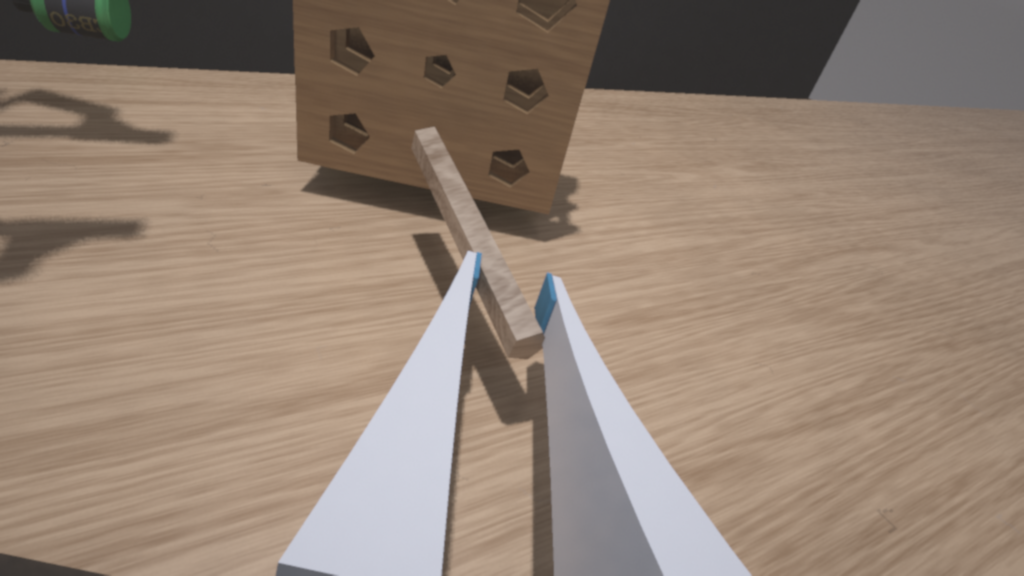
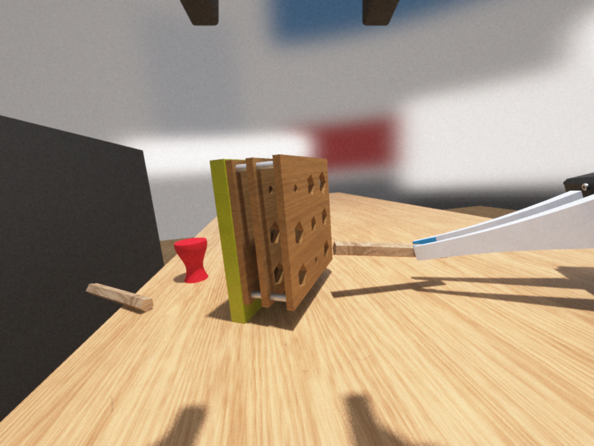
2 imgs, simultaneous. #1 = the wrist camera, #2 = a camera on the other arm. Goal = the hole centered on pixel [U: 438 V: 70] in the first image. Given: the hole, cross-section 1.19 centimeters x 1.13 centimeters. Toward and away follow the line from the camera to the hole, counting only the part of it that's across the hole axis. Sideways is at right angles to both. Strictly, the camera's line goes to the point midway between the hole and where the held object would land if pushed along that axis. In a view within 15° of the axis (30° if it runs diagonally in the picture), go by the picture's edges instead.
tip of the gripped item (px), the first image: (426, 140)
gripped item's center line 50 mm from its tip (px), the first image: (472, 234)
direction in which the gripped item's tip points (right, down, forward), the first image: [-0.37, -0.72, 0.59]
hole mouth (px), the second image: (313, 223)
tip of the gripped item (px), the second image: (334, 248)
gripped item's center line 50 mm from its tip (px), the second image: (394, 250)
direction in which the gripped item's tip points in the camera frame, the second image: [-0.99, -0.04, -0.11]
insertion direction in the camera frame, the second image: [-0.93, 0.00, 0.38]
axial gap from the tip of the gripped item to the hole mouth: 15.5 mm
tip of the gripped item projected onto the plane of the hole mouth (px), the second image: (315, 247)
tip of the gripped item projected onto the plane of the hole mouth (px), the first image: (433, 124)
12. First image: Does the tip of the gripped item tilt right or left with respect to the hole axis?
left
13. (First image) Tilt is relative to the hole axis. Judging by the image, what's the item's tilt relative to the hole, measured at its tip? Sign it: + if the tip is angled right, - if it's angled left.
-29°
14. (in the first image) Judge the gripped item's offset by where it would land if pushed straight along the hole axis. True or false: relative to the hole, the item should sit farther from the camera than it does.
False
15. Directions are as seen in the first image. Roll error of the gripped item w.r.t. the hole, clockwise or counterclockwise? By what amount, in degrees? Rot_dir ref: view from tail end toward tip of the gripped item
clockwise, 5°
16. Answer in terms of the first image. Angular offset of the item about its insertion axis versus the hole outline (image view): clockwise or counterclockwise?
clockwise
